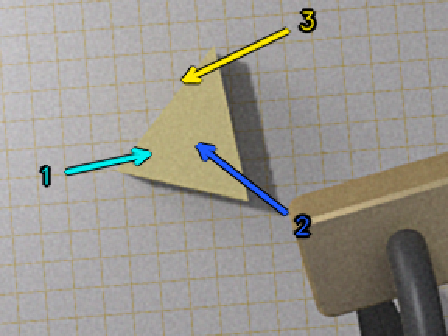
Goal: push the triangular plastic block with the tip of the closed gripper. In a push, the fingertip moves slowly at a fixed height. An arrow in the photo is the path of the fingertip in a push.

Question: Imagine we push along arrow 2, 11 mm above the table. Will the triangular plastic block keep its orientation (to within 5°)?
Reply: No
